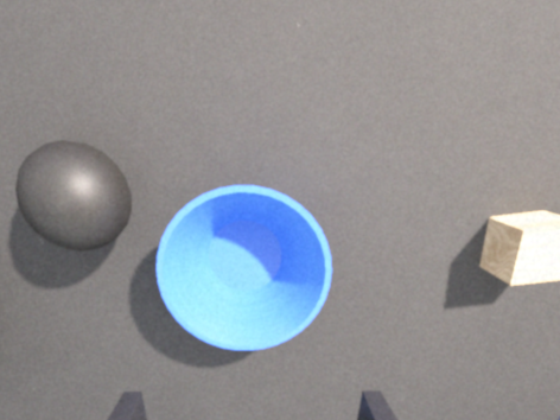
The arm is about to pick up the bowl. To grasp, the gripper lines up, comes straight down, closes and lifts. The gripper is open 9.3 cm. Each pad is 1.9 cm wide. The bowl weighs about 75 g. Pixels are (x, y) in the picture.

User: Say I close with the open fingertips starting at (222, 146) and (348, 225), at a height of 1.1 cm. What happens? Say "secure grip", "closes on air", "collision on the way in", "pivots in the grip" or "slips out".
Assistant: slips out
